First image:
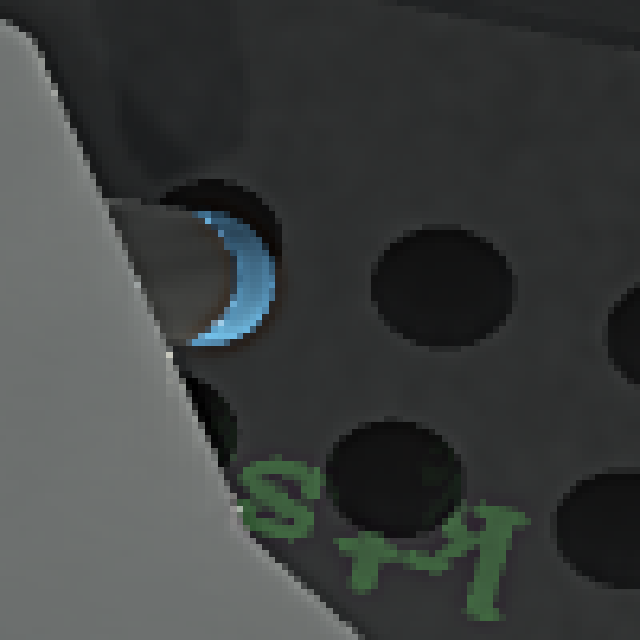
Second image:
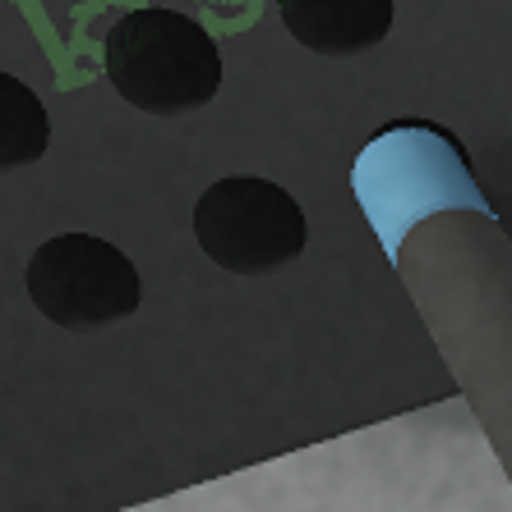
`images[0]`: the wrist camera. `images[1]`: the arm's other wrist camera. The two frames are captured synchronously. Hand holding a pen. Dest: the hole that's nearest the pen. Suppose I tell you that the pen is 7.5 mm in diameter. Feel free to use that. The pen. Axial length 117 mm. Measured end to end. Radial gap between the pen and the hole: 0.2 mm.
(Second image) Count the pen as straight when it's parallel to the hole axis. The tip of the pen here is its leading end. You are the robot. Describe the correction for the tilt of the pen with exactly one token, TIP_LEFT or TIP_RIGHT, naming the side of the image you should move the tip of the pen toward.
TIP_RIGHT

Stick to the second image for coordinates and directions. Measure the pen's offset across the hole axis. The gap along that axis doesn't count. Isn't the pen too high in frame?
Yes

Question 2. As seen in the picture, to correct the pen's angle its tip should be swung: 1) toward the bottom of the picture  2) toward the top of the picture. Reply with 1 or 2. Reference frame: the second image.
1

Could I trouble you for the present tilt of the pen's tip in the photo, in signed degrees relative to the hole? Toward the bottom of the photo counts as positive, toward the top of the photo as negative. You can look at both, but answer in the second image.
-18°
